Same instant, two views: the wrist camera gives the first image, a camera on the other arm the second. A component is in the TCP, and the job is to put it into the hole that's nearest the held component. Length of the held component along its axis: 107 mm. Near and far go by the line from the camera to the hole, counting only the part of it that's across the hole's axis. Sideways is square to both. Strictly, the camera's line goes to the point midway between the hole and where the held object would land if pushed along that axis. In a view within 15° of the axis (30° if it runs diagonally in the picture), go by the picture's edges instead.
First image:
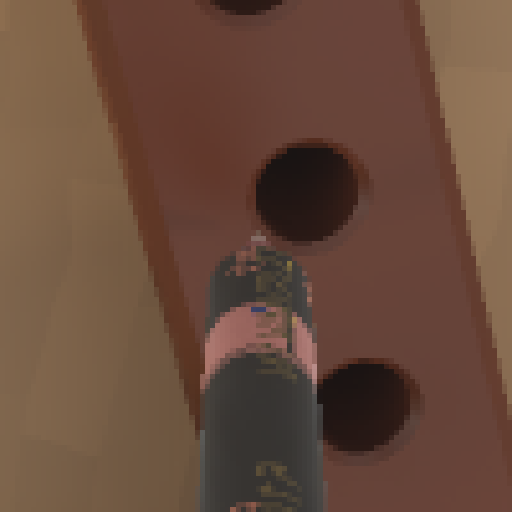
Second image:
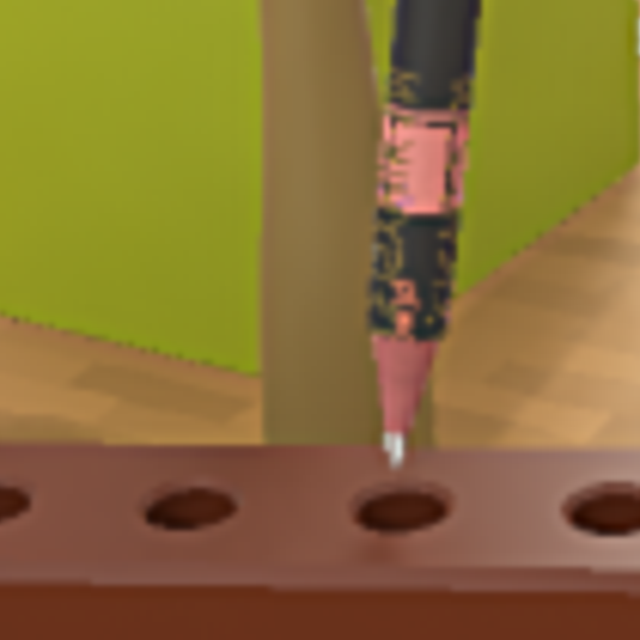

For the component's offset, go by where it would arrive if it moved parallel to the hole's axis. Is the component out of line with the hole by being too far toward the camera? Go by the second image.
No
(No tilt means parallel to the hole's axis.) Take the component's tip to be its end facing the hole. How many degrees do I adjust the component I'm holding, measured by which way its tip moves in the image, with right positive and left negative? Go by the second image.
9°
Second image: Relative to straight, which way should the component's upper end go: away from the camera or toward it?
Its upper end should go toward the camera.
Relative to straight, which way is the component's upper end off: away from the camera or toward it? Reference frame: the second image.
Its upper end is off away from the camera.
